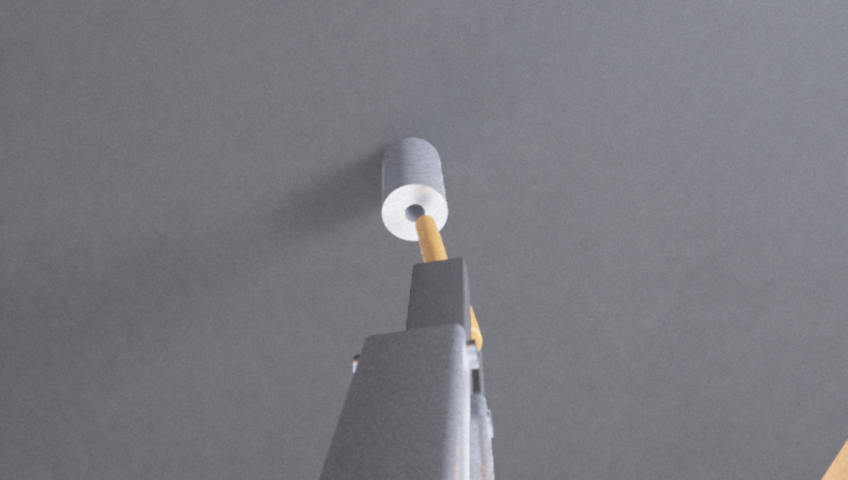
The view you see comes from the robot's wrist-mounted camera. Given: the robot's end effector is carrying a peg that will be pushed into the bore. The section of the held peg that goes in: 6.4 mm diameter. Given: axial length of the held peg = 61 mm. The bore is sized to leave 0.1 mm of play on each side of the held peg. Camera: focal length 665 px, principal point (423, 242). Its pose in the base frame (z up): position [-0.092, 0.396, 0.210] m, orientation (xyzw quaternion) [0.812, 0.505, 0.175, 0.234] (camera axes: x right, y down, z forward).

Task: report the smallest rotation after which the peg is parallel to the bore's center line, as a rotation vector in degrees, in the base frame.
[6, 3, 0]
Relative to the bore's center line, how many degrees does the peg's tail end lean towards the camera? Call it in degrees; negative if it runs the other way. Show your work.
If it were straight, the peg would be seen about 32° from end-on
It's seen about 27° from end-on
Its tail end leans 32 - 27 = 5° towards the camera, so its tip points away from the camera
Answer: 5
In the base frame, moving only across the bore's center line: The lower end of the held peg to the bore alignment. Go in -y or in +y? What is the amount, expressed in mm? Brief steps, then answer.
Move right ≈ -2.9 mm, along [0.37, 0.93, 0.00]
Move away from the camera ≈ 0.1 mm, along [0.93, -0.37, 0.00]
y: -2.9 × 0.93 + 0.1 × -0.37 = -2.7 mm
Answer: -y, 2.7 mm
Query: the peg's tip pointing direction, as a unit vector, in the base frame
[0.06, -0.11, -0.99]
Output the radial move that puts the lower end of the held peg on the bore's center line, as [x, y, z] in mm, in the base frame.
[-1.0, -2.7, 0.0]
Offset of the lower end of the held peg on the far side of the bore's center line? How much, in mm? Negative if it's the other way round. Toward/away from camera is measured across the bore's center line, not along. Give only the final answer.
-0.1
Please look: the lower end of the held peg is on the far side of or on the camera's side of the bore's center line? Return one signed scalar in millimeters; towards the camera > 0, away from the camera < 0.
0.1
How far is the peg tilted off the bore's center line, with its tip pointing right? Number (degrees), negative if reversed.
-5
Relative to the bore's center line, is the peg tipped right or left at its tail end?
Right
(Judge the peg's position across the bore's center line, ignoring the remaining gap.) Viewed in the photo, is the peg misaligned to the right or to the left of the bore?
Right
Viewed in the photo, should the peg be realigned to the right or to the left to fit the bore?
Left
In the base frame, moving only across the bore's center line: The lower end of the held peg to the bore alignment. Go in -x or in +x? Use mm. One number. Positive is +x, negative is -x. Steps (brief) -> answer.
Move right ≈ -2.9 mm, along [0.37, 0.93, 0.00]
Move away from the camera ≈ 0.1 mm, along [0.93, -0.37, 0.00]
x: -2.9 × 0.37 + 0.1 × 0.93 = -1.0 mm
Answer: -1.0
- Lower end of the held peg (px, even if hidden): (425, 223)
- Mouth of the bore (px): (414, 213)
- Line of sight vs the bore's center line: 31°
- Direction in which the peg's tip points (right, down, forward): [-0.12, -0.47, 0.88]
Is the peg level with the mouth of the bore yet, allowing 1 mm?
No
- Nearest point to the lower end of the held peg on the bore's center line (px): (415, 224)
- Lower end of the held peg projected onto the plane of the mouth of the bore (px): (424, 212)
